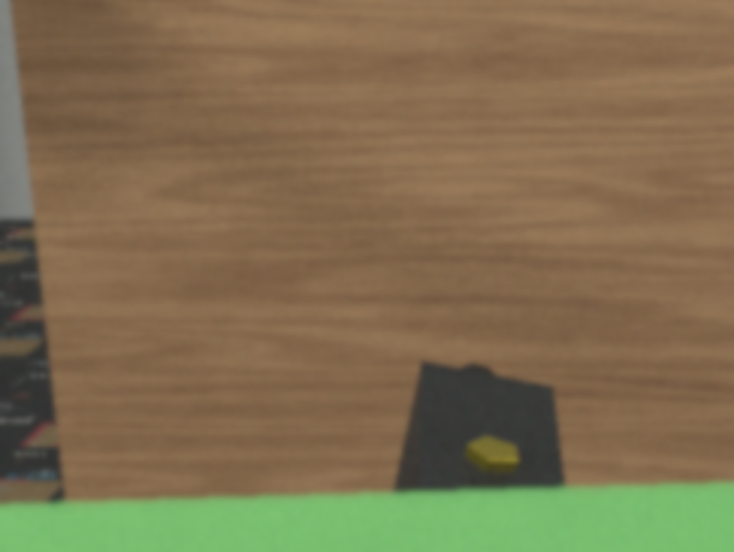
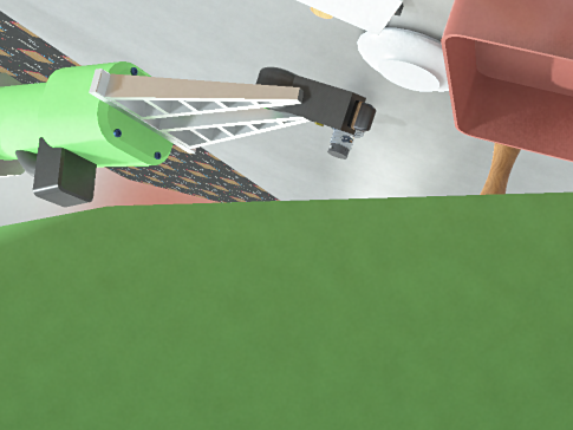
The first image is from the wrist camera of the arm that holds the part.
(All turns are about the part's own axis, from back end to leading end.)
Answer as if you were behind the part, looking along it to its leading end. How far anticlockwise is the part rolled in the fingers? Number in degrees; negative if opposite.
-14

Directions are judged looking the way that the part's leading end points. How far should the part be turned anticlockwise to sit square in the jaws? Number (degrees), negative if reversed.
14

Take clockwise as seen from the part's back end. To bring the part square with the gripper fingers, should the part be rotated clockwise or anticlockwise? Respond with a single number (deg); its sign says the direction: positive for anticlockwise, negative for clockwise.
14

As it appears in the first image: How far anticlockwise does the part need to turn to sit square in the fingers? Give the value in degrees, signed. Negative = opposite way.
14
